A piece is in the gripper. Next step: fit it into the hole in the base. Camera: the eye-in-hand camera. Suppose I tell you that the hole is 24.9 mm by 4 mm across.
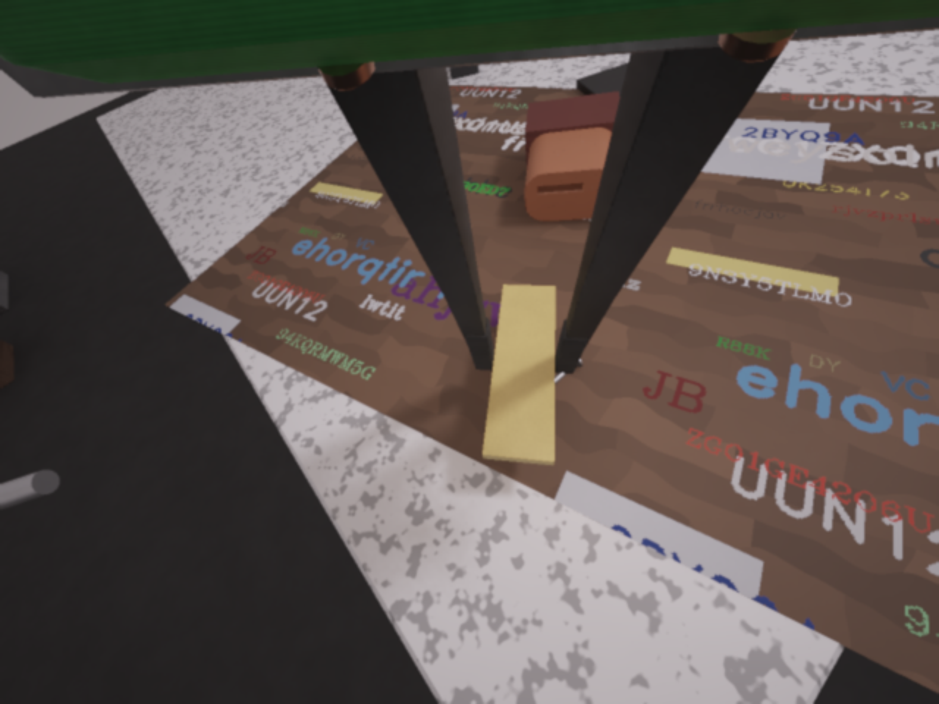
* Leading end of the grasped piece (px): (528, 287)
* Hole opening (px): (559, 188)
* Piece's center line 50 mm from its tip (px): (523, 374)
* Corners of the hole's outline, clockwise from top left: (537, 187), (582, 183), (582, 190), (537, 193)
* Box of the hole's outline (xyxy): [537, 183, 582, 193]
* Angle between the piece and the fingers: 74°
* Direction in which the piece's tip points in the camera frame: [0.14, -0.79, 0.59]
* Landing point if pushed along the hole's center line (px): (537, 196)
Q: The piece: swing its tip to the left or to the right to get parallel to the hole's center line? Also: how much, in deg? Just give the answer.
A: Right, 1°
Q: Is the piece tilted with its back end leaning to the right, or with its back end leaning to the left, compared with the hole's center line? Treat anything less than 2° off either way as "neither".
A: neither
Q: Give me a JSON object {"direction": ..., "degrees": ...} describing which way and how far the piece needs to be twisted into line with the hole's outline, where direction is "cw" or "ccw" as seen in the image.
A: {"direction": "ccw", "degrees": 5}
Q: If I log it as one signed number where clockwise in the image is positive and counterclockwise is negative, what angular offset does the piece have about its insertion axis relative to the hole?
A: 5°
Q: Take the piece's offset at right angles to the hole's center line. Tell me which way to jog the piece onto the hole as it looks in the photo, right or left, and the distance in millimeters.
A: Right, 12.4 millimeters
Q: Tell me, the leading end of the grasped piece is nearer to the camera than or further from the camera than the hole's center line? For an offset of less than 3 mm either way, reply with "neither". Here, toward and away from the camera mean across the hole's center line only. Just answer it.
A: Further
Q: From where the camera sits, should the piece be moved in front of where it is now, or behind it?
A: in front
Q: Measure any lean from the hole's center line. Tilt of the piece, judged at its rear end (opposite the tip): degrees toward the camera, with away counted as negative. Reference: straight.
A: 3°
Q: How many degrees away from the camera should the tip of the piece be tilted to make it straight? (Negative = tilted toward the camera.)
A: -3°
